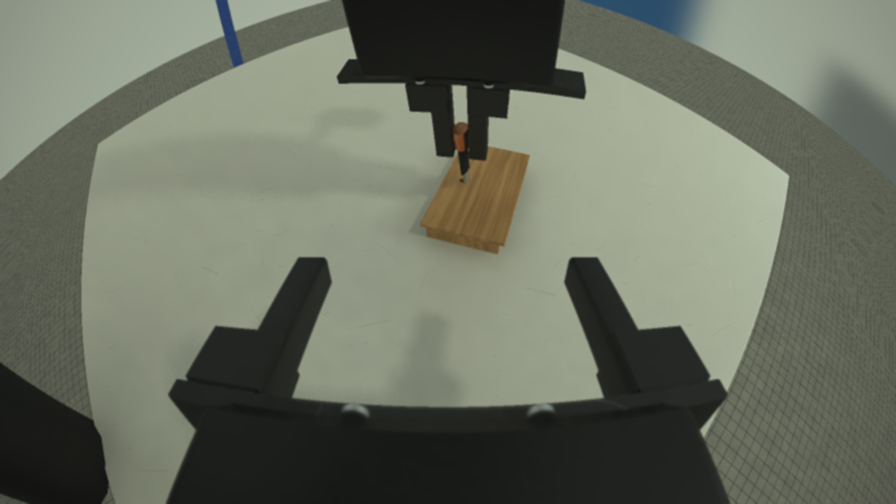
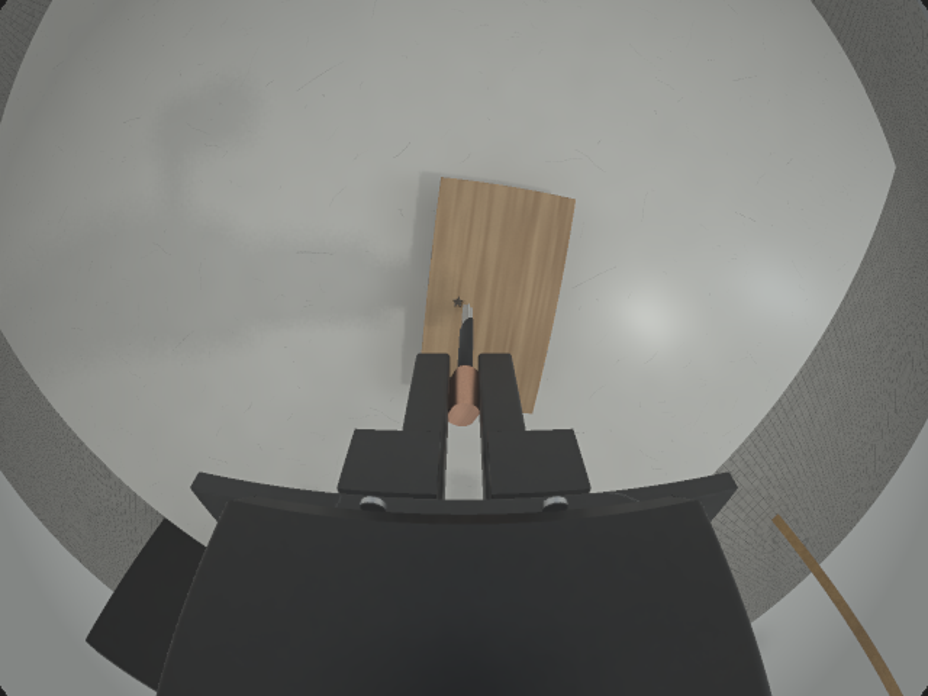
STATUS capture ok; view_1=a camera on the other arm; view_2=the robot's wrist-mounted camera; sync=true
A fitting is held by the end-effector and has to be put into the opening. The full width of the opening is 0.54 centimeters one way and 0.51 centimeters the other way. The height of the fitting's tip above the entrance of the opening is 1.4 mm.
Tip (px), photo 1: [466, 181]
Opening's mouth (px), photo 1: [462, 180]
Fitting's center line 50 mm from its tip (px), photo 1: [461, 137]
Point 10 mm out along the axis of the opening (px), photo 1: [462, 169]
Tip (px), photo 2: [467, 307]
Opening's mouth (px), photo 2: [458, 302]
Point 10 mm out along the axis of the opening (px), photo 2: [458, 308]
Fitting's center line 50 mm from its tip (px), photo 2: [463, 395]
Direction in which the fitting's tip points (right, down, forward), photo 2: [0.03, -0.63, 0.77]
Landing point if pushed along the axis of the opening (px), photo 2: [467, 306]
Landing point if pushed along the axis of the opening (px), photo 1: [466, 182]
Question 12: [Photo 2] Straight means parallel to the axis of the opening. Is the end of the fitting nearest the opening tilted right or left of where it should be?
right
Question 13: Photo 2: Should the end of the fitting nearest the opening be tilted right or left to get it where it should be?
left
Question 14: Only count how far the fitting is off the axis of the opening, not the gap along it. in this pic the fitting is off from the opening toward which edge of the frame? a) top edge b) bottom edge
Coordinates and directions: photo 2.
b
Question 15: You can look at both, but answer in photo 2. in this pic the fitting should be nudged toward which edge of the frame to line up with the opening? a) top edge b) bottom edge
a
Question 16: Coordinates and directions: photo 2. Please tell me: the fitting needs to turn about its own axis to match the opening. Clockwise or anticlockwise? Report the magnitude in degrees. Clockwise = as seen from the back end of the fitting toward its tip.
Hard to tell from this view: probably between 1 deg clockwise and 33 deg anticlockwise. A closer look or another angle would help.
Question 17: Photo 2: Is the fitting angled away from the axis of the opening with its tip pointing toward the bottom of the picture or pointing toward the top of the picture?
Up
